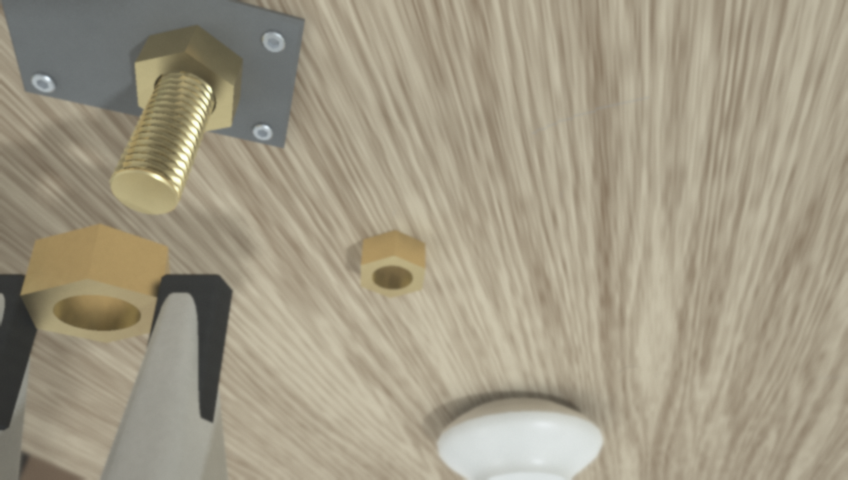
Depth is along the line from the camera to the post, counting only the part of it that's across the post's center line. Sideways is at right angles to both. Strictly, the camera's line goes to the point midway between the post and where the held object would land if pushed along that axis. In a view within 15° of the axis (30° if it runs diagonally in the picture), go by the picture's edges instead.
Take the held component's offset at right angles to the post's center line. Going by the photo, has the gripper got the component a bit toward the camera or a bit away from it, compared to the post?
A bit away from the camera, 5 mm.
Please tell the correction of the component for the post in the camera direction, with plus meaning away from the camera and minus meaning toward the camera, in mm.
-5 mm
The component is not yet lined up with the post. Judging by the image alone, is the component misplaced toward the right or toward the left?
Toward the left
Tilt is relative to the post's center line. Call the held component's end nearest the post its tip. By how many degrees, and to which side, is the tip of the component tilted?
10° to the left
